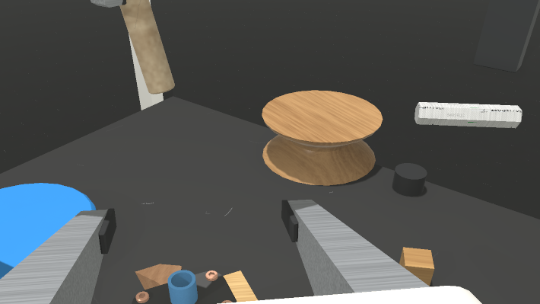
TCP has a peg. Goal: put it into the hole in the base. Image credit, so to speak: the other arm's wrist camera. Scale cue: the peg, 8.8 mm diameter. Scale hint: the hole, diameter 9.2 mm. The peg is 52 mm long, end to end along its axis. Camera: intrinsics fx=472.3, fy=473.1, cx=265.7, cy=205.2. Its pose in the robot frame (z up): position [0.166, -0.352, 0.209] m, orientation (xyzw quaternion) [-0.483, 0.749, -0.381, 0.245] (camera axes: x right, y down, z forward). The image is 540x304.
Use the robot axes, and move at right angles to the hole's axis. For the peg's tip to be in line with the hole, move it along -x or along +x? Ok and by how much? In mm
+x, 2.8 mm

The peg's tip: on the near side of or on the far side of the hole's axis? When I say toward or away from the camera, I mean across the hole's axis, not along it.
Near side

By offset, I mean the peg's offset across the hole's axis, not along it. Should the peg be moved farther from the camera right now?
Yes
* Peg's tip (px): [162, 90]

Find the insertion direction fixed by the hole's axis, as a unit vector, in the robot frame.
[0.00, 0.00, -1.00]

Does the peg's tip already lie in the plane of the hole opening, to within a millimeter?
No

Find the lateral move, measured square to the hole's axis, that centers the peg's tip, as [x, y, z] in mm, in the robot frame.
[2.8, 2.1, 0.0]
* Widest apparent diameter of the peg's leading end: 24 px
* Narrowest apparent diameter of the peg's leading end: 5 px

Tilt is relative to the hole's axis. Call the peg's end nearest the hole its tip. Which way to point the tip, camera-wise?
Away from the camera.
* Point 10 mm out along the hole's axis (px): [179, 262]
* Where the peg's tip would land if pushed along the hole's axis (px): [188, 282]
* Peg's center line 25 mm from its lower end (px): [136, 9]
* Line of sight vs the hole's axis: 45.9°
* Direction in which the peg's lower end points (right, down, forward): [0.21, 0.86, 0.47]
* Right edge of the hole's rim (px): [192, 277]

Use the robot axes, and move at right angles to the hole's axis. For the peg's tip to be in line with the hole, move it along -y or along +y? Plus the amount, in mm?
+y, 2.1 mm
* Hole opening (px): [181, 279]

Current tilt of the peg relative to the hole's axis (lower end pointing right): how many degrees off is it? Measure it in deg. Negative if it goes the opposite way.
10.1
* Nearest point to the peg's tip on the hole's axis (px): [153, 88]
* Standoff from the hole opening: 88.1 mm
